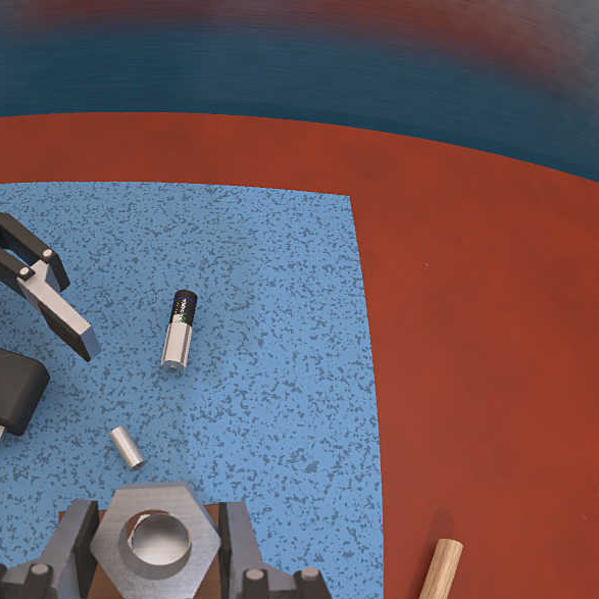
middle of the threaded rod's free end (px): [161, 541]
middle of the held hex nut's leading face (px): [159, 533]
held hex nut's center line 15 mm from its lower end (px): [155, 542]
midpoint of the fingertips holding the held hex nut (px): [158, 527]
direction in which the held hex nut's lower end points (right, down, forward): [0.02, 0.13, 0.99]

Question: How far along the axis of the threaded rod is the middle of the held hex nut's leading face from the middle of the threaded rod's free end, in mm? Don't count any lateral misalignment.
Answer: Can't tell exactly when looking along the axis: roughly 1 to 22 mm. A look from the side would help.
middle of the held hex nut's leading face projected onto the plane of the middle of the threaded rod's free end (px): [161, 537]
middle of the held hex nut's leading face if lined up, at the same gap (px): [159, 537]
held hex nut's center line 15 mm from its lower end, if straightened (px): [156, 526]

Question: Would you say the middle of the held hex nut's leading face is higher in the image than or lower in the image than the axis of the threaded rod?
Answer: higher

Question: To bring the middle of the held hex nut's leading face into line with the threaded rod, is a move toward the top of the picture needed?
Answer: no

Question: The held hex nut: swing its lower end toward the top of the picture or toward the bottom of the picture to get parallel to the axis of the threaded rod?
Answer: down

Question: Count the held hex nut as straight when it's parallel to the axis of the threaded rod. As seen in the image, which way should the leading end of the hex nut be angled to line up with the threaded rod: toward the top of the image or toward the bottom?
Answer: bottom
